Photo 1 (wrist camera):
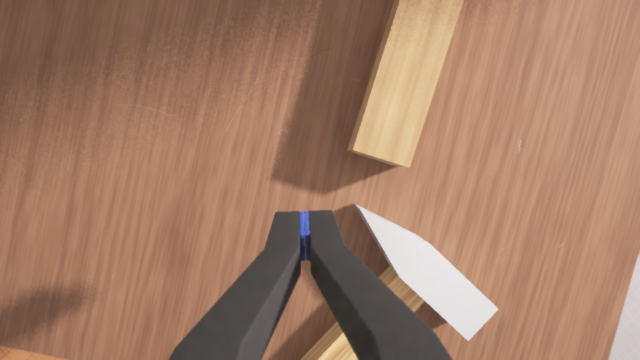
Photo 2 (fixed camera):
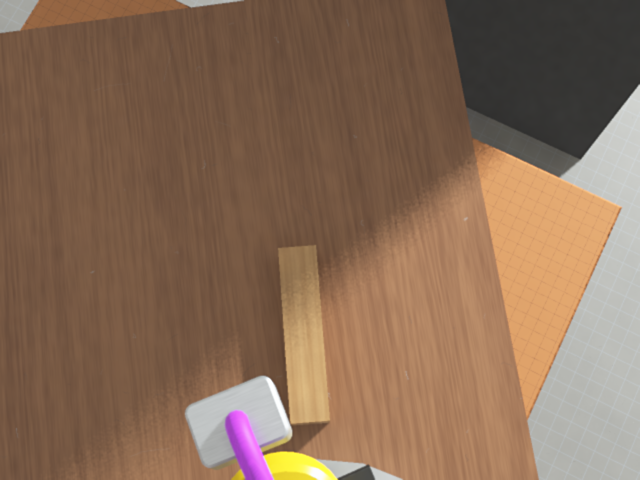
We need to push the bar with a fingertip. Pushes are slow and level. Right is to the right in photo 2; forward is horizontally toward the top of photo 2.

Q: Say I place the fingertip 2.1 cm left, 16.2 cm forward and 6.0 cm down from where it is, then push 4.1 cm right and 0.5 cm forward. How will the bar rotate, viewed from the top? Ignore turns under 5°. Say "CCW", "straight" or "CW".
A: CW
